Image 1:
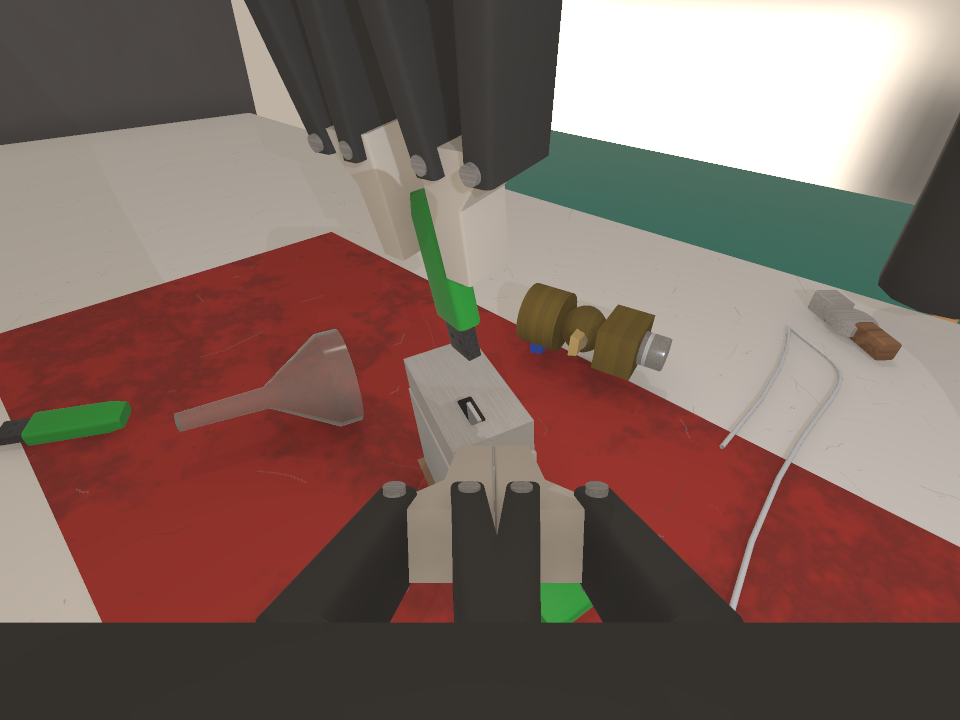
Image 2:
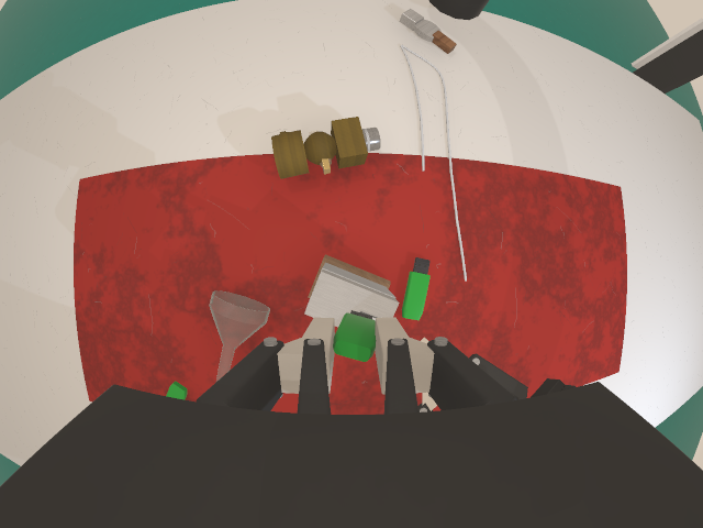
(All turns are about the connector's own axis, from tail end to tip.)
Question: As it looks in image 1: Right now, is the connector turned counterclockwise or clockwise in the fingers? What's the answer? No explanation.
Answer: clockwise
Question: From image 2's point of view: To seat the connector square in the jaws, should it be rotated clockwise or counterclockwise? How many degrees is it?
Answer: counterclockwise, 15°
